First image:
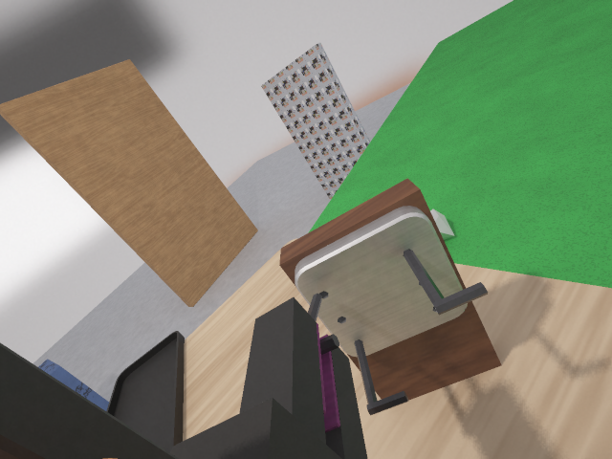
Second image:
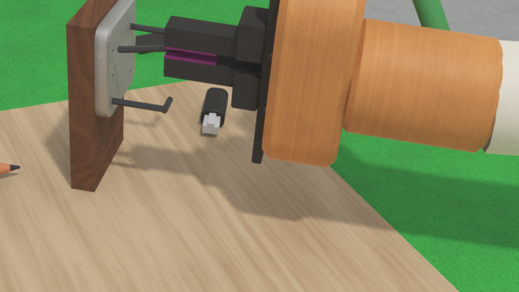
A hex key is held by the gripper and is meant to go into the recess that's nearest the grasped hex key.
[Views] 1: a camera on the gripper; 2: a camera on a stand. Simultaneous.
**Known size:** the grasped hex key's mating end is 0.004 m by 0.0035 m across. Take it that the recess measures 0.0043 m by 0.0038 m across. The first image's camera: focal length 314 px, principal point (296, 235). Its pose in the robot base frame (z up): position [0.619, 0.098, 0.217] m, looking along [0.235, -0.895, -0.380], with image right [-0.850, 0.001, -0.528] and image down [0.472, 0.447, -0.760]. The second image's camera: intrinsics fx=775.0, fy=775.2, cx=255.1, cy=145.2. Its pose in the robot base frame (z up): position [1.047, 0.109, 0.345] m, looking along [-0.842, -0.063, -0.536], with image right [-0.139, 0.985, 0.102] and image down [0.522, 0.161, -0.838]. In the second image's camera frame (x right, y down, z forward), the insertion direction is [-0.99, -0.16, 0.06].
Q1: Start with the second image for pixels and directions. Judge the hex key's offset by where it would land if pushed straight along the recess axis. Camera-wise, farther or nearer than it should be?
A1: Nearer
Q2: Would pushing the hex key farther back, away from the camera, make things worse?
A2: No
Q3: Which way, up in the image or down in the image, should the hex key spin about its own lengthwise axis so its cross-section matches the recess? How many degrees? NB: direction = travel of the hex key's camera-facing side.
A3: Can't tell exactly from this view: somewhere between 29° up and 2° down. A closer look or another angle would help.
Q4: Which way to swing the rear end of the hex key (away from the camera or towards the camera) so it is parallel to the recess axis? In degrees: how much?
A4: away, 12°
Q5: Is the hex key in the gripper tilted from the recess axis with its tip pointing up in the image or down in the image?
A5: down
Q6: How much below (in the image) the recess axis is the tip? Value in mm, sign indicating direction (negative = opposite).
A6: -2.0
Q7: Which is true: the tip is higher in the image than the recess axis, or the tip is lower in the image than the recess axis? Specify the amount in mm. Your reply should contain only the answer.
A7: higher, 2.0 mm
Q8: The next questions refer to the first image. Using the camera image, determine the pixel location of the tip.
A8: (317, 297)
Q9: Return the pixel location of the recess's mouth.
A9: (323, 294)
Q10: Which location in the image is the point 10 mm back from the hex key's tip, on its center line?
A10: (313, 309)
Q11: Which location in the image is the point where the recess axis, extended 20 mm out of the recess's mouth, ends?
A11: (328, 328)
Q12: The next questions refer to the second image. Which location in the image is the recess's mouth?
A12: (112, 52)
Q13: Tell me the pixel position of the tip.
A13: (118, 49)
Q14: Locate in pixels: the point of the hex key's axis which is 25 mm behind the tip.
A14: (158, 48)
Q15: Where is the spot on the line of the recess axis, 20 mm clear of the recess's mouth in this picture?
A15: (146, 57)
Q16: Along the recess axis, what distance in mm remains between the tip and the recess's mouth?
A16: 3.9 mm
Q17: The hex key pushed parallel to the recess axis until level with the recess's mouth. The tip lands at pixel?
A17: (112, 48)
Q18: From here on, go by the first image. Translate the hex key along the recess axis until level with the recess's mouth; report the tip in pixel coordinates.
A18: (317, 291)
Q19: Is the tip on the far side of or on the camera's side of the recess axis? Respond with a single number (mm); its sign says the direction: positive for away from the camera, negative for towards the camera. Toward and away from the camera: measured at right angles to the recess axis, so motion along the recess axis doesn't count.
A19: -2.2
